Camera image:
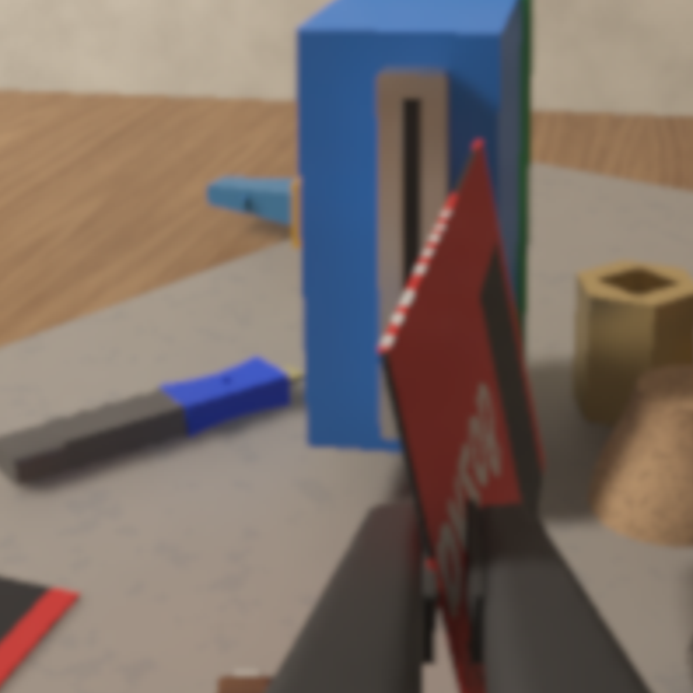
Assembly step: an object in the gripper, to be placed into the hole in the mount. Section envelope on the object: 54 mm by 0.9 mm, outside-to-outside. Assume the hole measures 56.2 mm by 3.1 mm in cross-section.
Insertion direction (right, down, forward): [0.13, -0.25, 0.96]
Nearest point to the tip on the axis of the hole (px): (401, 291)
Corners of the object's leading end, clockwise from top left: (477, 149), (483, 148), (543, 454), (538, 454)
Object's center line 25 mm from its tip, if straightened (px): (499, 373)
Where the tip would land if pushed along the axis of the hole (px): (517, 281)
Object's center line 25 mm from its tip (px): (497, 368)
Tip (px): (512, 307)
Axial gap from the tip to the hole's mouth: 12 mm
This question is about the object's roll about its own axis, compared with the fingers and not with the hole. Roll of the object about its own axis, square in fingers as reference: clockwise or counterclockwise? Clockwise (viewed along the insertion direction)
Counterclockwise
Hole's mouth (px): (411, 265)
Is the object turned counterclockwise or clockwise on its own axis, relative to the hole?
Counterclockwise
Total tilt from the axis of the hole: 2 degrees
